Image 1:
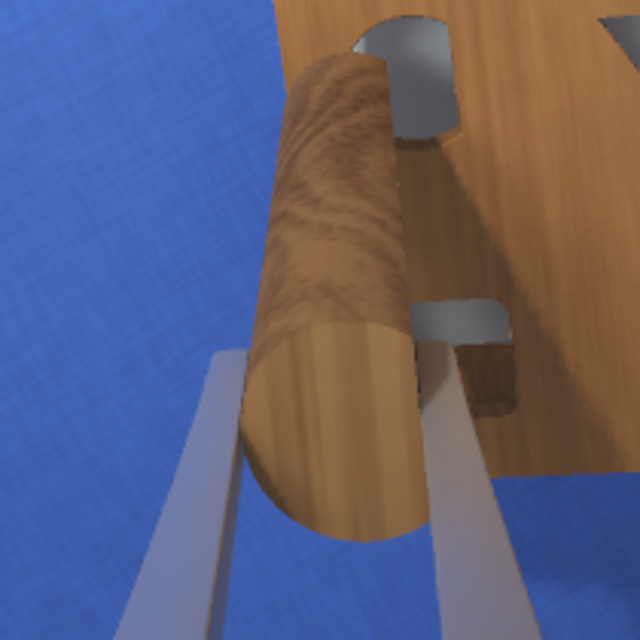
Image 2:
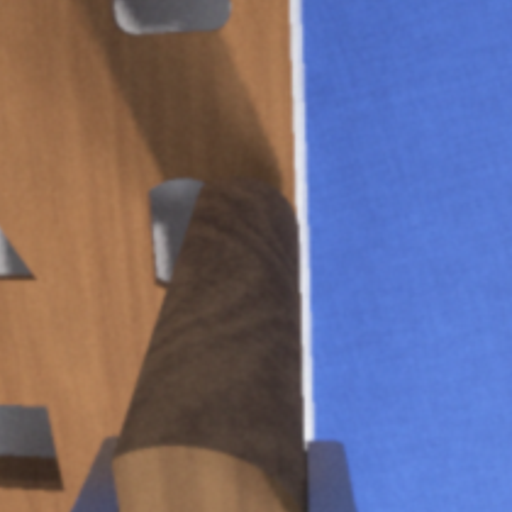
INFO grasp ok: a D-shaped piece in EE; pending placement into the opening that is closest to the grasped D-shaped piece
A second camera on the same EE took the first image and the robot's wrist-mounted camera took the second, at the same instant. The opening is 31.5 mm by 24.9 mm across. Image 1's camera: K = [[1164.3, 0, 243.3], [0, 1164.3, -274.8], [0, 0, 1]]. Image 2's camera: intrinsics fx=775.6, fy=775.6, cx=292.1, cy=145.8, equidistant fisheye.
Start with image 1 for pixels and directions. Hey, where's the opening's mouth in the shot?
(414, 83)

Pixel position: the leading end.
(352, 120)

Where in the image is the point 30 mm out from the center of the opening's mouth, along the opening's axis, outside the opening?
(418, 147)

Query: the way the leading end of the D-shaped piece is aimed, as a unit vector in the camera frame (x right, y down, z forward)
[0.09, -0.07, 0.99]

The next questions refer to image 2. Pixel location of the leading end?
(238, 234)

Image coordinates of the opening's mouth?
(185, 237)

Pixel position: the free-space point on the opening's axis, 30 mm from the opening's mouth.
(171, 282)

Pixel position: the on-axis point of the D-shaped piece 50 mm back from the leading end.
(221, 335)

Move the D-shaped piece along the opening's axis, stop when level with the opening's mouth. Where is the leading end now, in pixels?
(239, 223)

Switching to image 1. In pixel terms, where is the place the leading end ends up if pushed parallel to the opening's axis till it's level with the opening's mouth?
(353, 103)

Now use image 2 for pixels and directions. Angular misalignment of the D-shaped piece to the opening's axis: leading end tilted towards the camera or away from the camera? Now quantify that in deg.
Towards, 3°

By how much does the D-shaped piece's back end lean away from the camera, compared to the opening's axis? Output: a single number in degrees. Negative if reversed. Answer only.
3

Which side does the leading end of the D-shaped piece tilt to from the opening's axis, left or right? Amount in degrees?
Right, 1°

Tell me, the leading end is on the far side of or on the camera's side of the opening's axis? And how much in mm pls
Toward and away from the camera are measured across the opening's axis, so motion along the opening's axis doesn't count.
Camera's side, 7.0 mm

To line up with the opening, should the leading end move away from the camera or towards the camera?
Away

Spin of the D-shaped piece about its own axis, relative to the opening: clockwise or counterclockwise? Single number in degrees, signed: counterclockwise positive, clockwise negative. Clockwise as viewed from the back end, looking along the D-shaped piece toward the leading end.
-2

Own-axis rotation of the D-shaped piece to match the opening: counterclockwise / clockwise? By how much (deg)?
Counterclockwise, 2°

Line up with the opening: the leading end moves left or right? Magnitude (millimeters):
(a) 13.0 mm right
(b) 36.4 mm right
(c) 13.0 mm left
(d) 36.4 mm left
c
